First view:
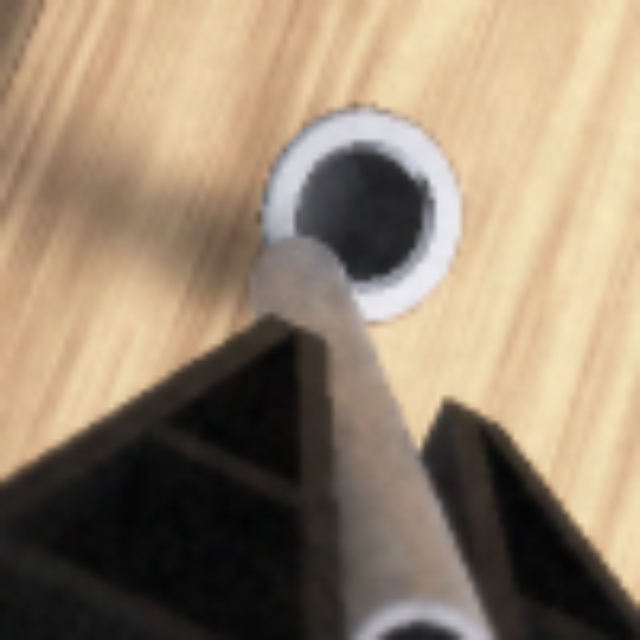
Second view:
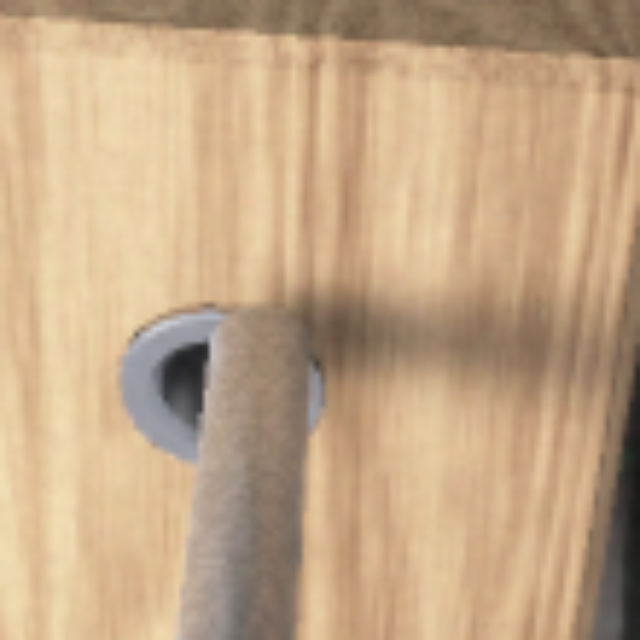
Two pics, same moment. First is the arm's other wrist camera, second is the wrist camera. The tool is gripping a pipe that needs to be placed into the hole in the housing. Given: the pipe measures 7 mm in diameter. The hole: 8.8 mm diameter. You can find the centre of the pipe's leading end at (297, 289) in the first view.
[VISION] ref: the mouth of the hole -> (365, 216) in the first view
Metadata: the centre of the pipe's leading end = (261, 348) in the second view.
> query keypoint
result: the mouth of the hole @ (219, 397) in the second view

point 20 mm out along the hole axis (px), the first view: (424, 238)
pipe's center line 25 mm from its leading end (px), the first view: (321, 369)
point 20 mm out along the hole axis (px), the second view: (179, 601)
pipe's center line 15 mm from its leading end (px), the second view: (250, 479)
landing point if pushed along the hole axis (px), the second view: (264, 333)
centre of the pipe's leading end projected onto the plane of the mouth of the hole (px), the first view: (294, 286)
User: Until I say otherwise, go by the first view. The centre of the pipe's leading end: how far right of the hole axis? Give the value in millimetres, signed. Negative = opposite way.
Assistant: -5
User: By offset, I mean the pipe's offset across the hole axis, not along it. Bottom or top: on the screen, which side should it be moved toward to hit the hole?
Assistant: top
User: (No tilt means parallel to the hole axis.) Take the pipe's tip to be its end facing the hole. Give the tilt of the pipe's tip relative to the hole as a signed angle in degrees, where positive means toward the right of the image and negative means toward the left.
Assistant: +6°
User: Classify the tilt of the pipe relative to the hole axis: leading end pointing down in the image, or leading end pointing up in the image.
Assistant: up
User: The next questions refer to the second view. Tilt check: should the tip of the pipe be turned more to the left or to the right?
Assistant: right
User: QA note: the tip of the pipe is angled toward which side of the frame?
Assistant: Left
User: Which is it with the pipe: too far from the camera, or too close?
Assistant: Too close to the camera, 7 mm.
